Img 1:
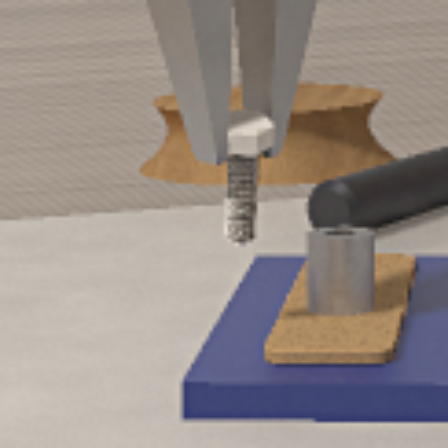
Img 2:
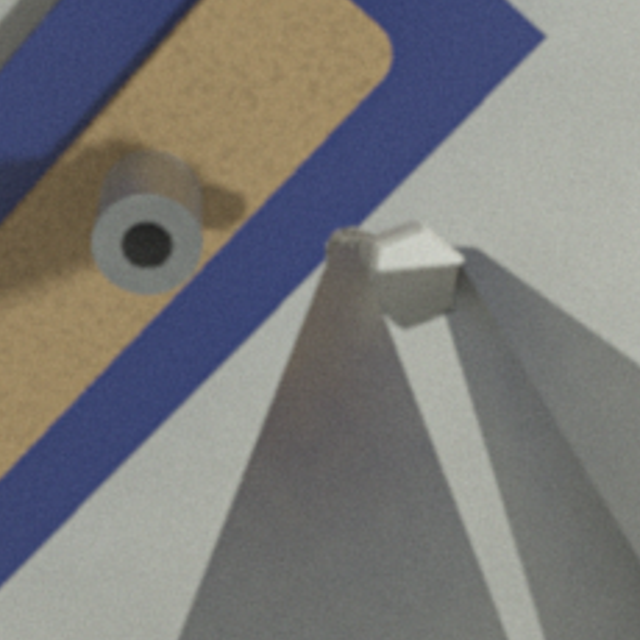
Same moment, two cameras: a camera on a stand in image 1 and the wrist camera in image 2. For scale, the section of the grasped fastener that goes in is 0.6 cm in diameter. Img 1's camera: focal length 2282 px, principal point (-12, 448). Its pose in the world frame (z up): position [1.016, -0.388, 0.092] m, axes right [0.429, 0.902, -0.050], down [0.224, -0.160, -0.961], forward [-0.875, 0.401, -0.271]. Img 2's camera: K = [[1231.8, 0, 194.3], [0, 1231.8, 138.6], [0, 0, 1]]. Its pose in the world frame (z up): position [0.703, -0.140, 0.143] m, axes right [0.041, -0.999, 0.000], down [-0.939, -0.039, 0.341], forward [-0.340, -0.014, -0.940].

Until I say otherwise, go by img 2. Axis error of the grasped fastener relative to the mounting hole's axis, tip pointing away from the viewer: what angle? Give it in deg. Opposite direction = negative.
+18

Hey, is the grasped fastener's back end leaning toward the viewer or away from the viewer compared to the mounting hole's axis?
toward

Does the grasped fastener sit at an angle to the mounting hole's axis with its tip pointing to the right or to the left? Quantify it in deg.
10° left

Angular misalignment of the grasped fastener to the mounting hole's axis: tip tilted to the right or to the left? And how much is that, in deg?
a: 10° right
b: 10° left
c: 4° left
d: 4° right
b

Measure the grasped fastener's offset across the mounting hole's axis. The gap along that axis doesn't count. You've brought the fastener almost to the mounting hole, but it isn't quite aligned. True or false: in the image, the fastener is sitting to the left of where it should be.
False

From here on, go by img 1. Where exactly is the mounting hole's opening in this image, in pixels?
(340, 232)

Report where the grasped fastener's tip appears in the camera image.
(239, 236)

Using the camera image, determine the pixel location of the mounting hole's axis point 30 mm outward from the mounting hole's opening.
(339, 80)

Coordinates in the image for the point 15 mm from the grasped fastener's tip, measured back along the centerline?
(243, 168)

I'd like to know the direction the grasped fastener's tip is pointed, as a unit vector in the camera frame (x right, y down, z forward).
[0.02, 0.81, 0.59]

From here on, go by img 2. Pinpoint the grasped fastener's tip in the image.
(348, 251)

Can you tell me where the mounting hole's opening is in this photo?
(147, 245)

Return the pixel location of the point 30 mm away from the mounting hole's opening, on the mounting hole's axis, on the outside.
(136, 374)

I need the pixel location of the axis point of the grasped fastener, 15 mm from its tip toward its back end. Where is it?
(385, 266)

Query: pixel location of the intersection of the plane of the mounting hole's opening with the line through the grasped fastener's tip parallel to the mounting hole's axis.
(346, 242)

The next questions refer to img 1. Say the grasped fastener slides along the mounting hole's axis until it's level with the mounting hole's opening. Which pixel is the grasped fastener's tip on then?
(239, 249)
